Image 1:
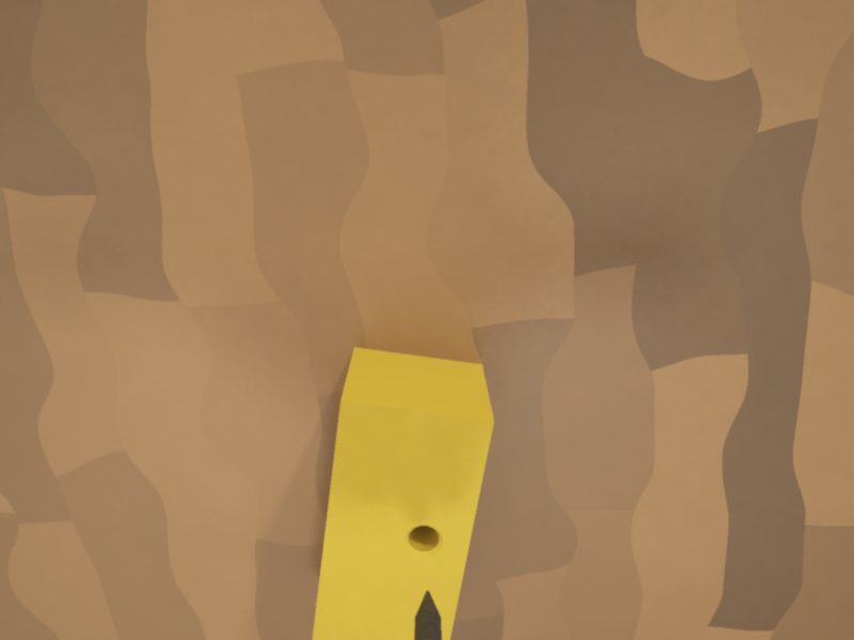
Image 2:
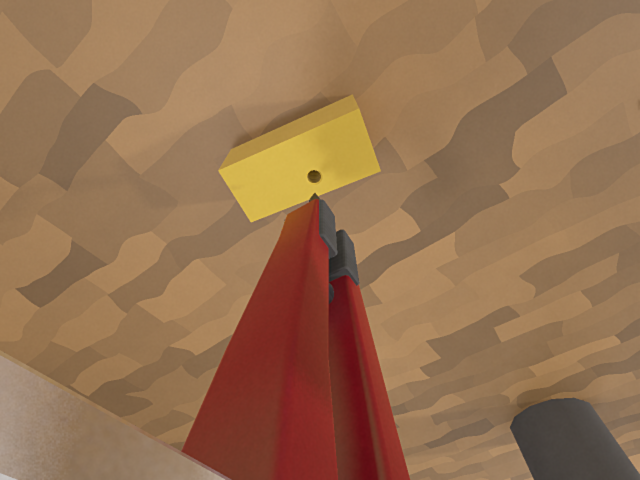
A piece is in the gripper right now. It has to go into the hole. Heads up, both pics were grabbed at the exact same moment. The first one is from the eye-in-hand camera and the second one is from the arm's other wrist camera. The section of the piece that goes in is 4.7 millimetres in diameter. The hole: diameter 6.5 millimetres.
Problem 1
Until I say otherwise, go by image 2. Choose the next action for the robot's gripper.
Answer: It's lined up and straight, so slide it straight in.
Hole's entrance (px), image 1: [423, 540]
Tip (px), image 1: [427, 592]
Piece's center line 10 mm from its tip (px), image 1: [428, 631]
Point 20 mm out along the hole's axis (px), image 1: [424, 609]
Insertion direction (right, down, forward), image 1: [0.00, -0.34, 0.94]
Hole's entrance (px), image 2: [314, 177]
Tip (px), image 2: [314, 193]
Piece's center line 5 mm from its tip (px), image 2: [314, 198]
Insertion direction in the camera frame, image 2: [-0.01, -0.56, 0.83]
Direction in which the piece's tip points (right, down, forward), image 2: [-0.01, -0.56, 0.83]
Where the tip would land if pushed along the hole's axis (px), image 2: [314, 178]
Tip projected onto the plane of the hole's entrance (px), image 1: [427, 540]
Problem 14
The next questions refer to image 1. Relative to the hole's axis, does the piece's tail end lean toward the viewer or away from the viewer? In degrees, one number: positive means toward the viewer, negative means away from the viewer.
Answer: 0
